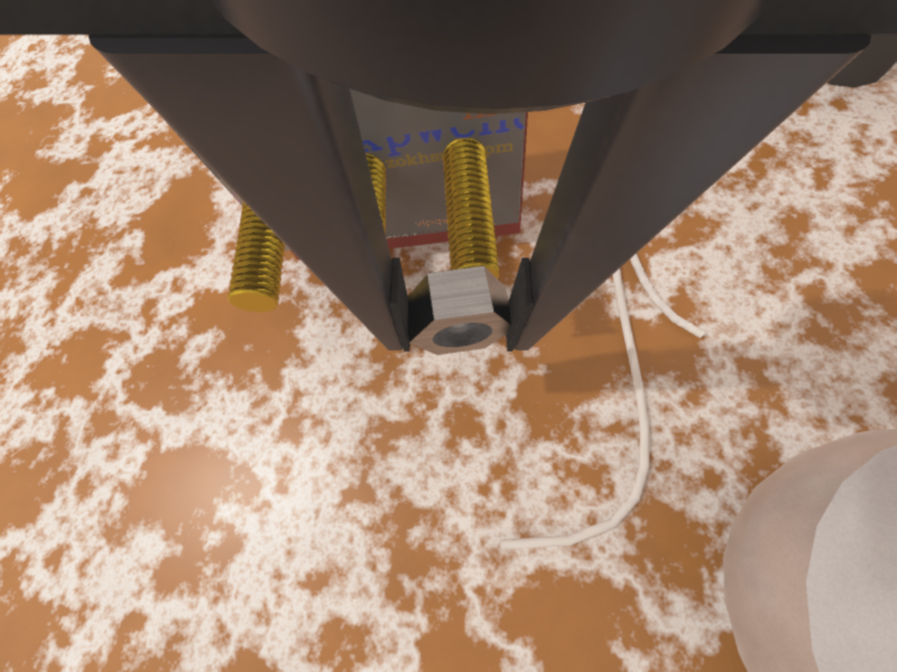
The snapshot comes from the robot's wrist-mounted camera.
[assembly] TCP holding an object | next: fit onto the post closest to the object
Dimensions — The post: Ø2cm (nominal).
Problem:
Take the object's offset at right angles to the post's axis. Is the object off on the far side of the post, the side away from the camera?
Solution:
No
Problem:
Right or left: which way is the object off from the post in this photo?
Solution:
It's off to the left.
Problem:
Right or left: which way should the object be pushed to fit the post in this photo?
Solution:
It should be pushed to the right.
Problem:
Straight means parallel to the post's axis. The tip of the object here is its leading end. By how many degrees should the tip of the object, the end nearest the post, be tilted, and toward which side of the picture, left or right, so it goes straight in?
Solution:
5° to the right
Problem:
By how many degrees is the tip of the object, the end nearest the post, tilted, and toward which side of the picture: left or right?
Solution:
5° to the left
